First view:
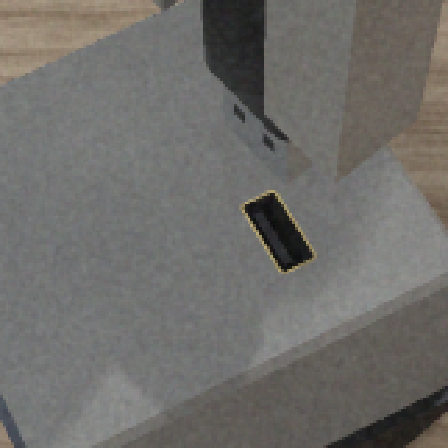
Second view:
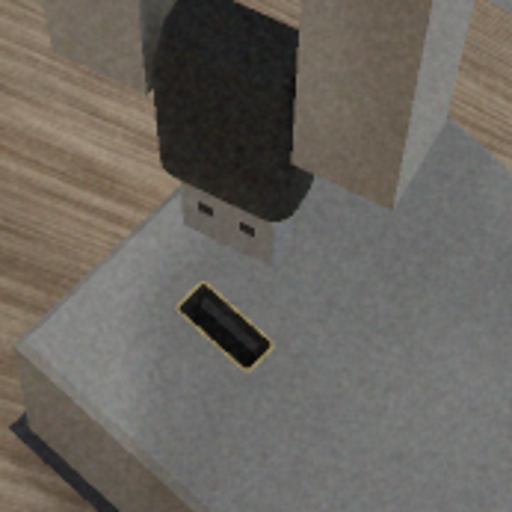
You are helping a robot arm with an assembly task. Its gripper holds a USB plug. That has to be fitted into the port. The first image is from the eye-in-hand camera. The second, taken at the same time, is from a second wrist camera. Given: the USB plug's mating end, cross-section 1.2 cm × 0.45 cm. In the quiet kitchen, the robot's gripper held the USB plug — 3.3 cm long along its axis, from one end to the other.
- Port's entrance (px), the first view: (278, 231)
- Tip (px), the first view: (267, 144)
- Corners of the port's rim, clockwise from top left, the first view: (241, 206), (273, 191), (315, 257), (283, 272)
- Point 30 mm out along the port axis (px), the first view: (268, 83)
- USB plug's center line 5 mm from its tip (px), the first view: (268, 120)
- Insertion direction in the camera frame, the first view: [0.09, 0.36, 0.93]
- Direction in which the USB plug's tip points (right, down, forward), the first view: [0.04, 0.26, 0.96]
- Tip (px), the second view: (236, 231)
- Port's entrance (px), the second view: (225, 326)
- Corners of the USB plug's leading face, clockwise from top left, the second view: (201, 195), (291, 238), (273, 269), (182, 225)
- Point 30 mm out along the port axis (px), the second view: (245, 213)
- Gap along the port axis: 21.6 mm
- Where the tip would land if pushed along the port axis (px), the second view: (223, 311)
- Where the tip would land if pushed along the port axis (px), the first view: (274, 244)
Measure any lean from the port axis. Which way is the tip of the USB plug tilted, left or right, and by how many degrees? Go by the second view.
Right, 5.6 degrees
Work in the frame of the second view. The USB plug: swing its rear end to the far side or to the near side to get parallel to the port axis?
Near side
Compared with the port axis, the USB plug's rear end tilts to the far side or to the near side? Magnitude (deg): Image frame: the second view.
Far side, 3.2 degrees
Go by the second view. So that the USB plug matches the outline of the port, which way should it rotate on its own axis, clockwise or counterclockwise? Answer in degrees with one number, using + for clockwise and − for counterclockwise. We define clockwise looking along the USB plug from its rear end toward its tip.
13.4
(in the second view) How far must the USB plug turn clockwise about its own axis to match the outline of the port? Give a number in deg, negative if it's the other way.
13.4
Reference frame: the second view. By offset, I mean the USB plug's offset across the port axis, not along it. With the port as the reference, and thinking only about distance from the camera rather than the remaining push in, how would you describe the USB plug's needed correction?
Closer to the camera
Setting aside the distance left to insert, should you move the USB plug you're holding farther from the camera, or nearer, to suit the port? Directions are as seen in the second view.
Nearer
